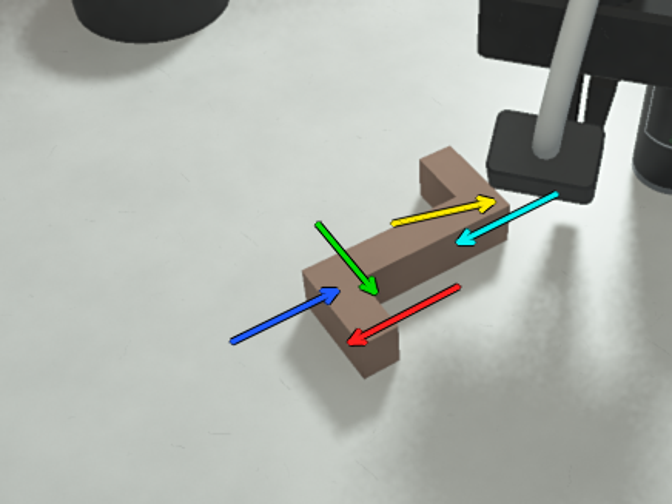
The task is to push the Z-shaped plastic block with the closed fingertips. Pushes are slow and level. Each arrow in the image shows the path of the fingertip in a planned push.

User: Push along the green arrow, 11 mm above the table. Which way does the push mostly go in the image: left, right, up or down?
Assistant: down

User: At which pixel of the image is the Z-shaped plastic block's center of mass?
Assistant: [410, 254]

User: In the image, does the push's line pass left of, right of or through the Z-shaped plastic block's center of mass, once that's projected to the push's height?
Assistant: Left of it

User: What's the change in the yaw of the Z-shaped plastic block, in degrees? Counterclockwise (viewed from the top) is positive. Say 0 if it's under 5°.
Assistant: 24
